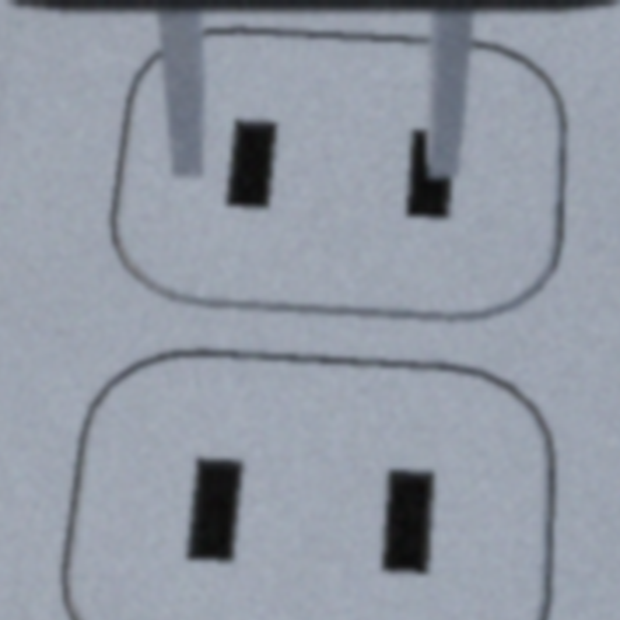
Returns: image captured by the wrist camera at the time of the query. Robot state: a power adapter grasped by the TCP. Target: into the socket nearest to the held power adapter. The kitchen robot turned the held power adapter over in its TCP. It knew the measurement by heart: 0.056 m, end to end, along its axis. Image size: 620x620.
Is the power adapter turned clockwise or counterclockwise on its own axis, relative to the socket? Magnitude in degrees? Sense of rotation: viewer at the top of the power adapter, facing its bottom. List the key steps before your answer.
Across its bottom, its midline runs from [174, 132] to [456, 132]
Matched to the socket, that would run from [175, 125] to [456, 140]
So it's rolled about 4° counterclockwise
Answer: counterclockwise, 4°
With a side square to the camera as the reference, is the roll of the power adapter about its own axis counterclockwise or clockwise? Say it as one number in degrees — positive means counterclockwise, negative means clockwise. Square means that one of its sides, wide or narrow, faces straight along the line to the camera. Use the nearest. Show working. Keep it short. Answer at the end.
Across its bottom, its midline runs from [174, 132] to [456, 132]
Square to the camera, that would run from [174, 132] to [456, 132]
So it's rolled about 0°
Answer: 0
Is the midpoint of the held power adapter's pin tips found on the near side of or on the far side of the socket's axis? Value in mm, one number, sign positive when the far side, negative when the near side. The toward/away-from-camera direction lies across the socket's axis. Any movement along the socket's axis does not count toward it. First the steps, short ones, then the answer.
Bottom at [315, 132], socket at [311, 515]
Gap along the axis ≈ 32.5 mm
Pushed straight in, it lands at [315, 504]
Its miss has a component of 10.4 px to the far side
Scale that way ≈ 12.93 px/mm
Offset = 10.4 / 12.93 = 0.8 mm
Answer: 0.8
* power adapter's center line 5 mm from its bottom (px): [315, 55]
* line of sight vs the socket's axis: 34°
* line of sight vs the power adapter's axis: 43°
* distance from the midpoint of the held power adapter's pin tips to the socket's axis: 0.8 mm
